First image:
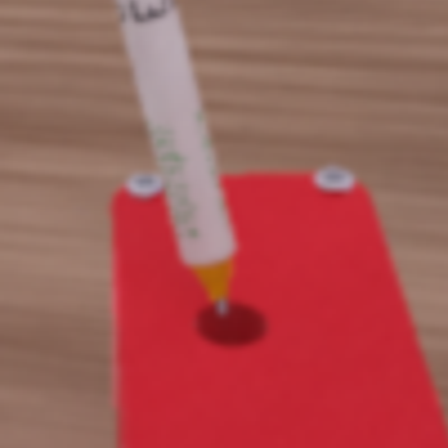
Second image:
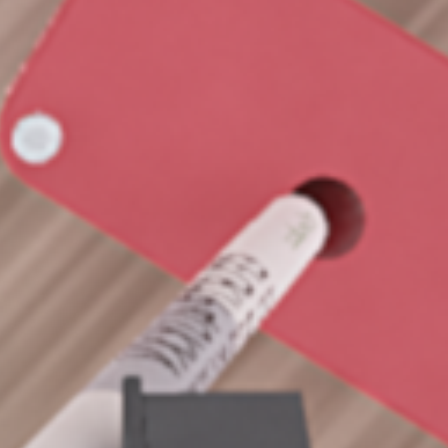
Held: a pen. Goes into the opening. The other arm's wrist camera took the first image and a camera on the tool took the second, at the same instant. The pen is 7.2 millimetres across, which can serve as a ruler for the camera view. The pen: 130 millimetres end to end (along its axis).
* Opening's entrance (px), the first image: [230, 324]
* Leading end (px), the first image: [224, 311]
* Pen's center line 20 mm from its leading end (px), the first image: [190, 178]
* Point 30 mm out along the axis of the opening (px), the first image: [235, 131]
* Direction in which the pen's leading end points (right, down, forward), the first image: [0.28, 0.92, 0.28]
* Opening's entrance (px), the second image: [324, 218]
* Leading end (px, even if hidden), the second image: [305, 214]
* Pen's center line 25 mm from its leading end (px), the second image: [269, 254]
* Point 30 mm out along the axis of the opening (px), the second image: [363, 245]
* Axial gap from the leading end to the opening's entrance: 0.4 mm
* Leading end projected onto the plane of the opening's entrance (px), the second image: [305, 213]
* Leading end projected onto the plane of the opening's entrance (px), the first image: [224, 314]
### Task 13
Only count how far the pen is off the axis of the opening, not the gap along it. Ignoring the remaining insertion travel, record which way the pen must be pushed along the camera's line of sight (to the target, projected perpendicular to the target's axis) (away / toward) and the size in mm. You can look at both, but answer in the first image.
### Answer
Toward, 2.1 mm
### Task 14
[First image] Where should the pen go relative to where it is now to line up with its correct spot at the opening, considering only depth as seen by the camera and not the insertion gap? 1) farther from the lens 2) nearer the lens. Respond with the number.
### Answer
2
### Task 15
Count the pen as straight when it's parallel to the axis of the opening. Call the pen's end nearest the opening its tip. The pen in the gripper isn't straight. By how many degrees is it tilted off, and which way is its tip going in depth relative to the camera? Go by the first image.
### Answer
10°, tip toward the camera
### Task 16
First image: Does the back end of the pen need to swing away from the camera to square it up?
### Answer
No
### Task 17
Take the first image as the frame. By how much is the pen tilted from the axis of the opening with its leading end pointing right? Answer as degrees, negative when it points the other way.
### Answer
14
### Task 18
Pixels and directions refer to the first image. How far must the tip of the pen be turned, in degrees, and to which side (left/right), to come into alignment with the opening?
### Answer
14 degrees, left
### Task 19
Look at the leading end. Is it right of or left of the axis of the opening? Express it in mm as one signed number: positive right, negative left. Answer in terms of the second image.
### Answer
-2.3
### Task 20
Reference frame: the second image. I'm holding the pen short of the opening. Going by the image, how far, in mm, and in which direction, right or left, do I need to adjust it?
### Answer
2.3 mm, right
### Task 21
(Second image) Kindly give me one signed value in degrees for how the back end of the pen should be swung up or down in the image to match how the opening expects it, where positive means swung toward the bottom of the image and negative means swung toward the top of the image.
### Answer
-5°
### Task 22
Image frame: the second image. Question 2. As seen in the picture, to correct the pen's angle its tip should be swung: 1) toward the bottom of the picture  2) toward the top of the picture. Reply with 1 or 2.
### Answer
1
